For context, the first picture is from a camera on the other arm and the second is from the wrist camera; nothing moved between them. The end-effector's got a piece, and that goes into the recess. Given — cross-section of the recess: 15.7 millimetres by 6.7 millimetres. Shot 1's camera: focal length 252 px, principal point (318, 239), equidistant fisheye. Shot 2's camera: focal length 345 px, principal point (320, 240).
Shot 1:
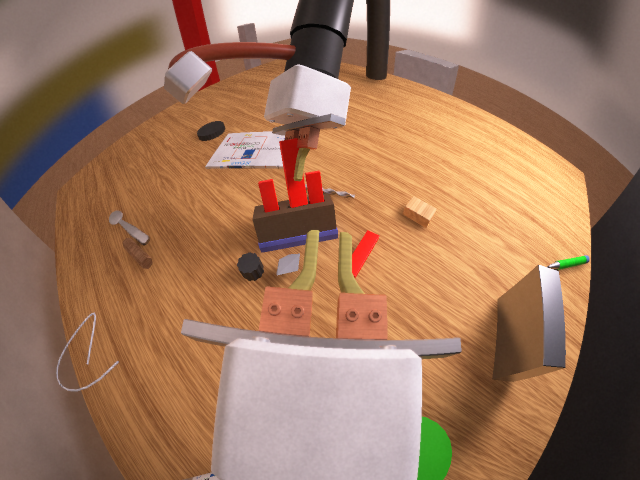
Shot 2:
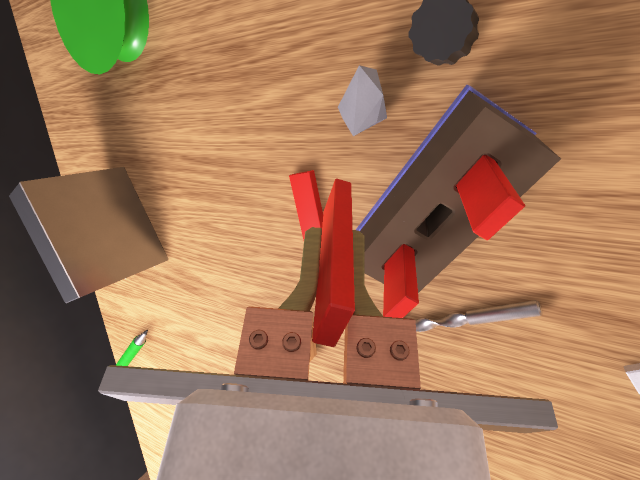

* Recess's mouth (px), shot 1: (294, 205)
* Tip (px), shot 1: (299, 205)
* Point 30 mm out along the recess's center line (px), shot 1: (289, 178)
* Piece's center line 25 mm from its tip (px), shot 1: (294, 177)
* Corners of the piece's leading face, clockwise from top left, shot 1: (290, 206), (305, 203), (307, 204), (292, 208)
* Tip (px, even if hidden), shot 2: (337, 197)
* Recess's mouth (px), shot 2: (434, 222)
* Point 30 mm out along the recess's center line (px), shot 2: (443, 266)
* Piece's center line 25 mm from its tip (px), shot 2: (335, 239)
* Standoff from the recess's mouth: 16.7 mm
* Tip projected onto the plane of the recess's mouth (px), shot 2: (342, 178)
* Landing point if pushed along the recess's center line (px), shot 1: (302, 222)

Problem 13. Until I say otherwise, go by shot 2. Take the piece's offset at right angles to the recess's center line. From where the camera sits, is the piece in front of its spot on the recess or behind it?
in front

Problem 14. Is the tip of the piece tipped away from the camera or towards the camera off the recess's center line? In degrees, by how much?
5 degrees towards

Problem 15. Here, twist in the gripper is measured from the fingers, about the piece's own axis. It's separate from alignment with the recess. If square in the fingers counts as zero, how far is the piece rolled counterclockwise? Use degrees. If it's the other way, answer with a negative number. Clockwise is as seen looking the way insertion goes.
-14

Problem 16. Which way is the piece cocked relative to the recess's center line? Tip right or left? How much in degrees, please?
6 degrees left

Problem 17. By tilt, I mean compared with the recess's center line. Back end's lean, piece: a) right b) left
a

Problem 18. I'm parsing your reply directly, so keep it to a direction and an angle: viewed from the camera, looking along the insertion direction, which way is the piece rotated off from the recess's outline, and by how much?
counterclockwise 12°

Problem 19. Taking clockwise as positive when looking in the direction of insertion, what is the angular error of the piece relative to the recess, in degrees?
-12°

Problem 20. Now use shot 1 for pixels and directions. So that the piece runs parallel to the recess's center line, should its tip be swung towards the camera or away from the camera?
Away

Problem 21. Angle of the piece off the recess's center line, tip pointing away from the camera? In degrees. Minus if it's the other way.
-8
